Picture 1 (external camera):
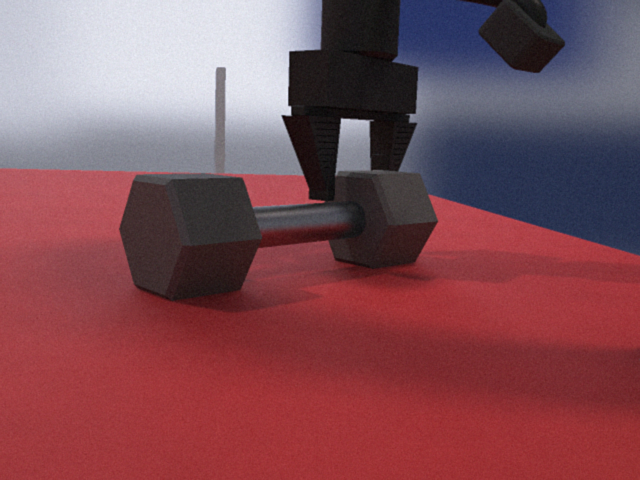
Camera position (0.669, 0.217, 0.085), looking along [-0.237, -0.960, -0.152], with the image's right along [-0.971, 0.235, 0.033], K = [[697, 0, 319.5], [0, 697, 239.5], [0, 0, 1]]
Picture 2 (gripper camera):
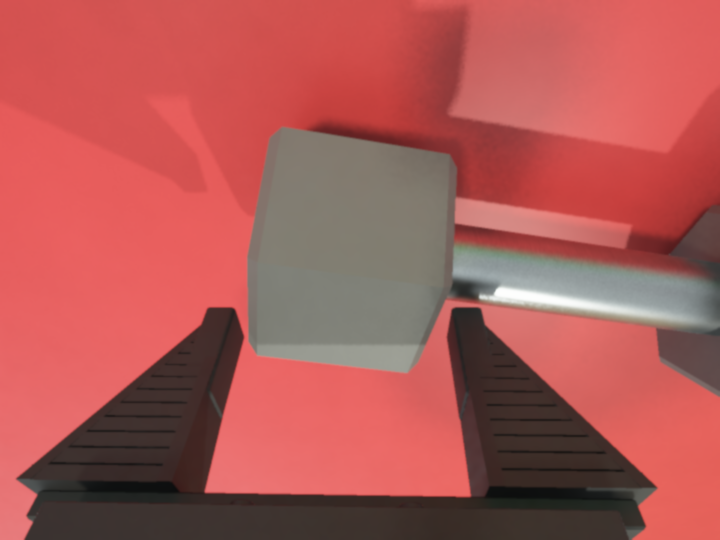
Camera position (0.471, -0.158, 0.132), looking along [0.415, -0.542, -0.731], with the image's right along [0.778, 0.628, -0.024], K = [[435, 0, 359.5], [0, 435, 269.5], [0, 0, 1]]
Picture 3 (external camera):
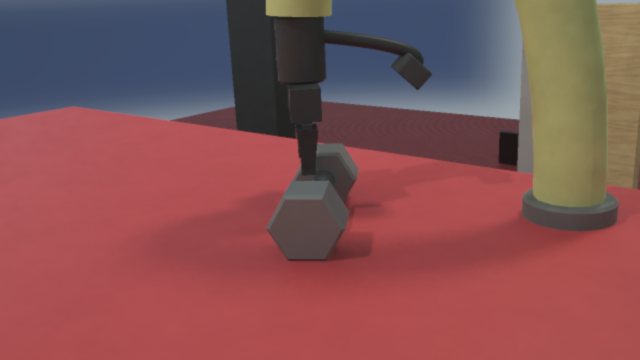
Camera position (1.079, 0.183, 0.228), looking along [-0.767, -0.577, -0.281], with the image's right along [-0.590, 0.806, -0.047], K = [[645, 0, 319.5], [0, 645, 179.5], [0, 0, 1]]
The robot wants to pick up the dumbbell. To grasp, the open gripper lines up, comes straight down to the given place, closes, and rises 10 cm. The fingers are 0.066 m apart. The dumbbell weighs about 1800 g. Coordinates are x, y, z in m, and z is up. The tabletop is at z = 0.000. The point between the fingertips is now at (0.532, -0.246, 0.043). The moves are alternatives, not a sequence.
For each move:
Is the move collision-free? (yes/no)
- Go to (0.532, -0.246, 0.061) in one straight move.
yes
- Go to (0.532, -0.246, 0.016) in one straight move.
no
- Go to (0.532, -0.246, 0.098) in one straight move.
yes
